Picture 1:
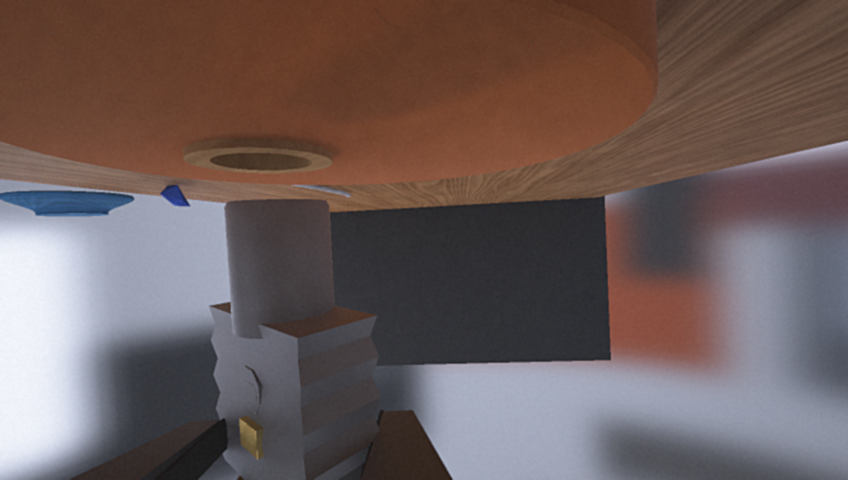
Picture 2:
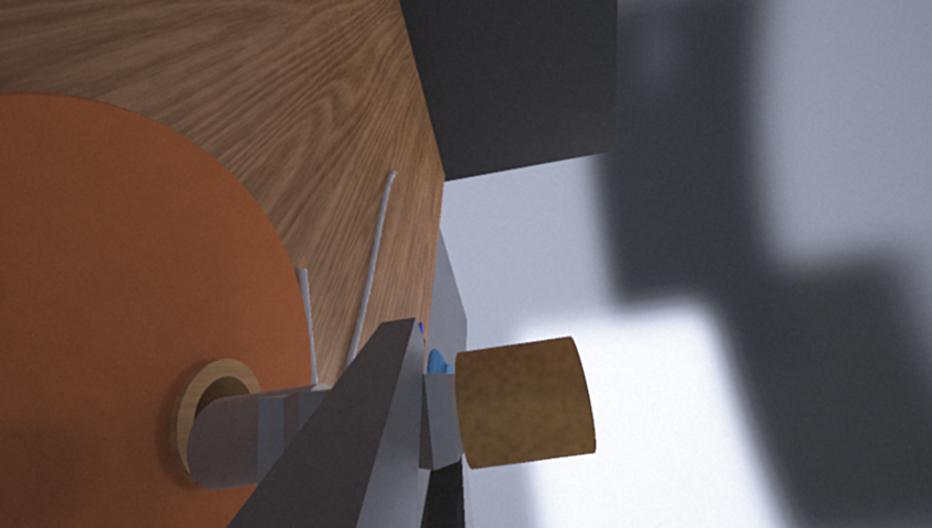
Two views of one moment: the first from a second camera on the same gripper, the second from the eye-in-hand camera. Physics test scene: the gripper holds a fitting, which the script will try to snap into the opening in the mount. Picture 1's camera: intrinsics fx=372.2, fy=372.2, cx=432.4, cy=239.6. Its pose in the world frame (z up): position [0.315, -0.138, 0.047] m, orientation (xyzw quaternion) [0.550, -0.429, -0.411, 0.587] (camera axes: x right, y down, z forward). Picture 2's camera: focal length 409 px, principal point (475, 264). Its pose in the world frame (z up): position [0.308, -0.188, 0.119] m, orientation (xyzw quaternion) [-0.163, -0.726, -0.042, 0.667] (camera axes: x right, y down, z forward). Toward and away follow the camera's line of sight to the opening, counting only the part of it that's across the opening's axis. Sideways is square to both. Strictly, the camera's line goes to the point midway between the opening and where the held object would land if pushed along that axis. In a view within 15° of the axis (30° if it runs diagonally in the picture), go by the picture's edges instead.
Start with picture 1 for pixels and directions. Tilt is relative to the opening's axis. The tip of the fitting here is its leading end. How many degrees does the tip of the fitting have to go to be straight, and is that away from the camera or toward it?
2°, away from the camera
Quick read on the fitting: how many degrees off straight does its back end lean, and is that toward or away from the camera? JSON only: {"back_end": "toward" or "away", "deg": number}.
{"back_end": "away", "deg": 2}
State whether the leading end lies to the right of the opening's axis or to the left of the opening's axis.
right
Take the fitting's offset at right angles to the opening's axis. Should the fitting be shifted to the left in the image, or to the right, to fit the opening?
It should be shifted to the left.
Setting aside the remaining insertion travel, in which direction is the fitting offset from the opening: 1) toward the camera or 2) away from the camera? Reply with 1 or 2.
1
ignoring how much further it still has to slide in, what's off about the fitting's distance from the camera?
it's too close
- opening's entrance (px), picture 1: (263, 162)
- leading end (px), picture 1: (279, 201)
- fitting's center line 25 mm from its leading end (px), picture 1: (285, 315)
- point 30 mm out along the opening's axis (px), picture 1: (271, 280)
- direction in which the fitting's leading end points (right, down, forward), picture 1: [-0.03, -1.00, -0.06]
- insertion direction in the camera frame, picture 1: [-0.05, -1.00, -0.03]
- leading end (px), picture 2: (218, 442)
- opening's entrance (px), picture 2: (226, 418)
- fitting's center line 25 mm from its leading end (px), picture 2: (316, 428)
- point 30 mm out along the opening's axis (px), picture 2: (323, 406)
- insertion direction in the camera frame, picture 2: [-0.98, 0.16, 0.11]
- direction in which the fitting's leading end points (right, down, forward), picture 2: [-0.98, 0.16, 0.07]
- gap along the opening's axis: 11.5 mm
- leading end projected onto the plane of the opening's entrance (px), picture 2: (176, 447)
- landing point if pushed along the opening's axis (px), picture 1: (275, 147)
